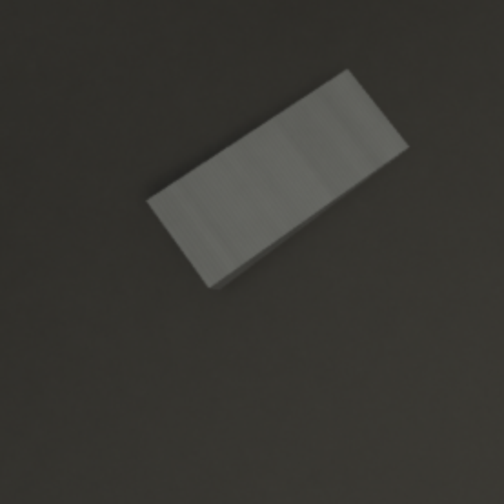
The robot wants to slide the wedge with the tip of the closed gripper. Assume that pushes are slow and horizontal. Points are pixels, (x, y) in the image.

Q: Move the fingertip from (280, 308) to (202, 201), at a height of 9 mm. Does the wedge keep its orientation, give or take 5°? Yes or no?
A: No
